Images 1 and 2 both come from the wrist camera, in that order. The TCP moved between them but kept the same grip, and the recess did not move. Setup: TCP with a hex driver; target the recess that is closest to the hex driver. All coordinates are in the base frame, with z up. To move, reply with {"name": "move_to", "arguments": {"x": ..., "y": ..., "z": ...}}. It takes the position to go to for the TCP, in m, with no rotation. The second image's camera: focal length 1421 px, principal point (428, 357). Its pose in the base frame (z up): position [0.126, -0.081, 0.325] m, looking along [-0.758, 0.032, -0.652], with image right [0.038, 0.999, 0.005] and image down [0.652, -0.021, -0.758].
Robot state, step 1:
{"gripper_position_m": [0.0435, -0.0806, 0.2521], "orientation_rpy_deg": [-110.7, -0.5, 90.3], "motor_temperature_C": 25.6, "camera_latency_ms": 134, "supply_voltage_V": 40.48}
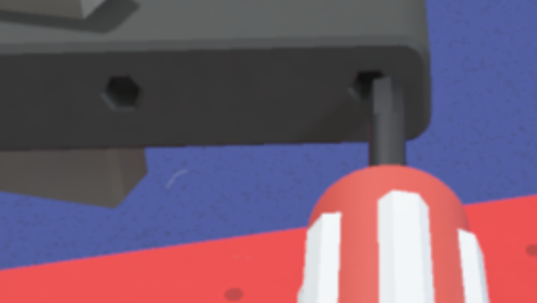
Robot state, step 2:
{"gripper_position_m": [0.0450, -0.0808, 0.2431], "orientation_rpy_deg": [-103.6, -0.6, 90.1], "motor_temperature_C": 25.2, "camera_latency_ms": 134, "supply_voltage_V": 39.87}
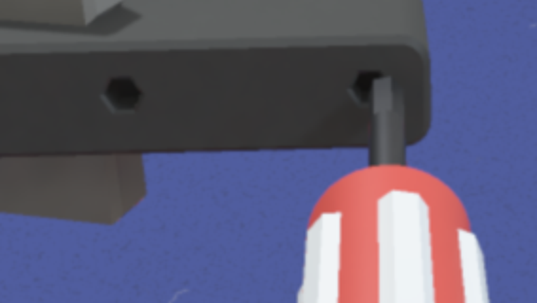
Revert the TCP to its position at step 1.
{"name": "move_to", "arguments": {"x": 0.0435, "y": -0.0806, "z": 0.2521}}
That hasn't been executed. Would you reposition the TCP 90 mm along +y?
{"name": "move_to", "arguments": {"x": 0.0450, "y": 0.0092, "z": 0.2431}}
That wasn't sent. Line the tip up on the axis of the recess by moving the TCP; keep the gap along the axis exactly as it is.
{"name": "move_to", "arguments": {"x": 0.0450, "y": -0.0828, "z": 0.2429}}
